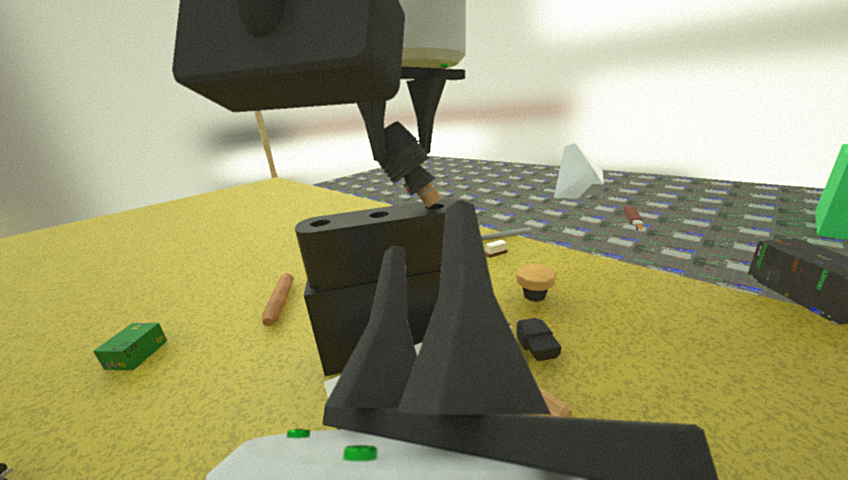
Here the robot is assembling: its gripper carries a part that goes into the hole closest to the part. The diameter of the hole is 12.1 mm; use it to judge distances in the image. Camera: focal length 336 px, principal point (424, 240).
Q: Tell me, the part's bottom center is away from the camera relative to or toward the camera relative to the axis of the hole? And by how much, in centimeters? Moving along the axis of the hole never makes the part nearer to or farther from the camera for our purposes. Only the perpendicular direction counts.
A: 0.17 cm toward
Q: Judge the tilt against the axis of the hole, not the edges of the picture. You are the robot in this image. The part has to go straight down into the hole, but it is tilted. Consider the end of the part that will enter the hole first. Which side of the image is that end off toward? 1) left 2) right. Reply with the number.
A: 2
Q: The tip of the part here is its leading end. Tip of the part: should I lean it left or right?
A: Left.
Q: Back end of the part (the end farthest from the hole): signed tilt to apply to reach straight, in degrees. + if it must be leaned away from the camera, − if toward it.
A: -11.3°
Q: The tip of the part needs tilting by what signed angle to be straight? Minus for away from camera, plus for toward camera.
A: -11.3°
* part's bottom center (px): (434, 202)
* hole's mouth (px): (434, 206)
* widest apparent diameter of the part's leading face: 17 px
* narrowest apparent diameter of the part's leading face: 1 px
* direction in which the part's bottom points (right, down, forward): [0.59, 0.79, 0.16]
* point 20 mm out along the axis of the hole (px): (432, 176)
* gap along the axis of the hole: 0.31 cm
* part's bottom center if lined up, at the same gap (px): (434, 201)
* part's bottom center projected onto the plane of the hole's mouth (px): (434, 207)
